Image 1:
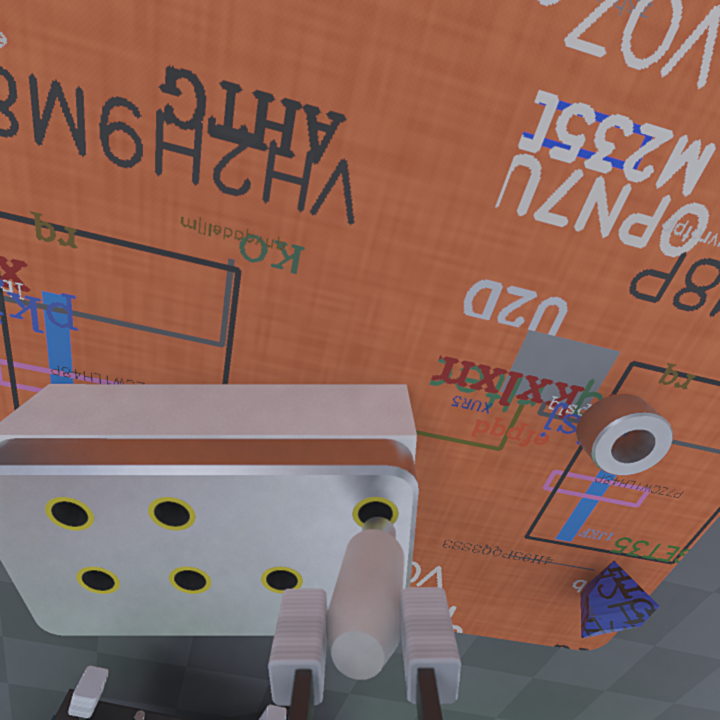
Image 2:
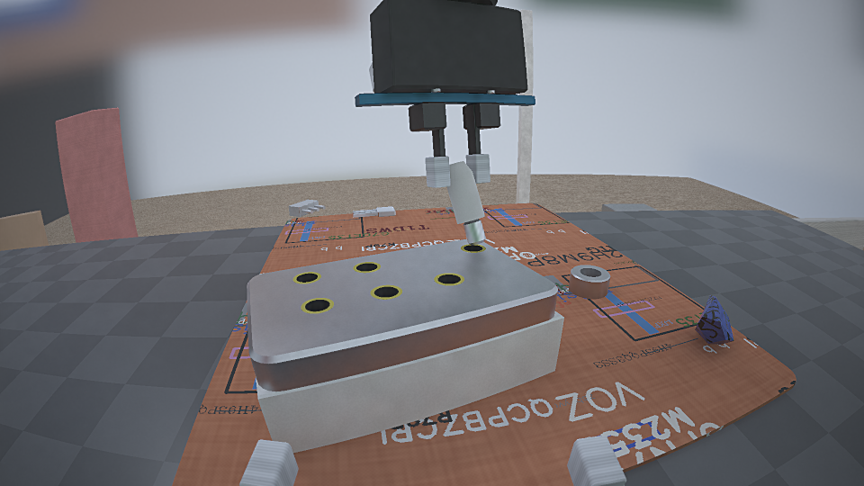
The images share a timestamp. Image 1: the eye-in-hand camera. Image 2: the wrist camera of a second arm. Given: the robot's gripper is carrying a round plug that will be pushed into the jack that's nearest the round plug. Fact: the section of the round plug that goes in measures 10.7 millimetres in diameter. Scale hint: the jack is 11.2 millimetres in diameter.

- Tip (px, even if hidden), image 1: (379, 530)
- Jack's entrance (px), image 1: (375, 514)
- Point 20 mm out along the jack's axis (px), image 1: (378, 571)
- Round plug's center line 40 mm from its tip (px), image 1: (362, 627)
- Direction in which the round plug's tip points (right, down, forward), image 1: [0.14, -0.13, 0.98]
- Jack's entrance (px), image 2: (473, 248)
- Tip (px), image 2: (477, 243)
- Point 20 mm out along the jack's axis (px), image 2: (474, 215)
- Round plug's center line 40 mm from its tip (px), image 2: (458, 176)
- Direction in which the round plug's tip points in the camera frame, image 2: [0.28, 0.96, 0.10]
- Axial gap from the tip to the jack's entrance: 3.8 mm
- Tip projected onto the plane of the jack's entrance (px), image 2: (477, 249)
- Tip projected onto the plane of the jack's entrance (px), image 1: (378, 520)
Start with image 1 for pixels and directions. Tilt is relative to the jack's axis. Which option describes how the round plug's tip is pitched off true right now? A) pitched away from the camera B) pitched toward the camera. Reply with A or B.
A
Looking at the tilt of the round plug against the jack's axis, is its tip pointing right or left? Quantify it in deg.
Right, 7°
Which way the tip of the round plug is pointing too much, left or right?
It points too much to the right.
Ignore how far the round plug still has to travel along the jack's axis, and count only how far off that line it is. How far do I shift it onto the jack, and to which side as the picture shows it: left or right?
0.9 mm to the left
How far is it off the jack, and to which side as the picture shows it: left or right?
0.9 mm to the right
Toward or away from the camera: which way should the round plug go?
Toward the camera
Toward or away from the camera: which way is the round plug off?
Away from the camera
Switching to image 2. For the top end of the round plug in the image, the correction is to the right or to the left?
right
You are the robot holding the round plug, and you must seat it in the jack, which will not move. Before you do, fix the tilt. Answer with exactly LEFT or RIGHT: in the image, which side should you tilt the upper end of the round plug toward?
RIGHT
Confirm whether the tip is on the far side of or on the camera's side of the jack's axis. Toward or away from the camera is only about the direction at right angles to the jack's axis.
Camera's side
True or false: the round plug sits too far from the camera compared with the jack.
False
